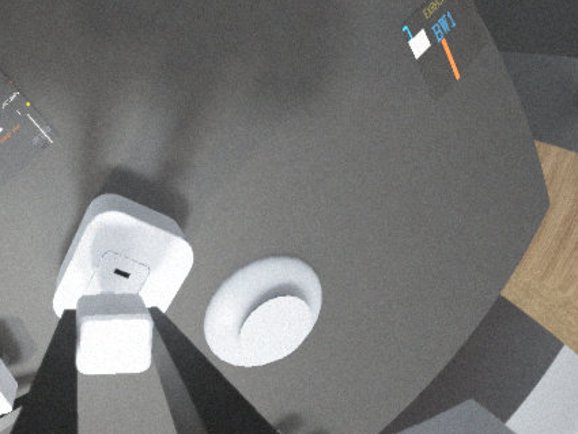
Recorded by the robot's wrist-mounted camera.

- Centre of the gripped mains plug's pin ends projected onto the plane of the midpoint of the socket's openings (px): [106, 298]
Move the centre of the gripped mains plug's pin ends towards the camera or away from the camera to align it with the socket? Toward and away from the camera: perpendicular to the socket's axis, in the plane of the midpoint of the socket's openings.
Towards
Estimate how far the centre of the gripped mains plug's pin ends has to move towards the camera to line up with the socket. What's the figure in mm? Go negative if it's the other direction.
6.9
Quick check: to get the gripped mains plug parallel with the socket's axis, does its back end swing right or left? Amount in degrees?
Left, 3.7°
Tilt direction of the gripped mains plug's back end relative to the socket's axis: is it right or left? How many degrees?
Right, 3.7°
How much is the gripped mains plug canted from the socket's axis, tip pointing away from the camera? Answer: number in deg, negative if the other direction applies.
8.1
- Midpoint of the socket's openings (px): [115, 284]
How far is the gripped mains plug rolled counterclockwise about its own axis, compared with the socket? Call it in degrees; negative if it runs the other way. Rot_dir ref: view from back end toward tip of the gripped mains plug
24.0
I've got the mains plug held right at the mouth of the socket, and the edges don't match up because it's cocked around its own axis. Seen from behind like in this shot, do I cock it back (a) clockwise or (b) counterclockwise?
a
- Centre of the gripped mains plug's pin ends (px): [106, 305]
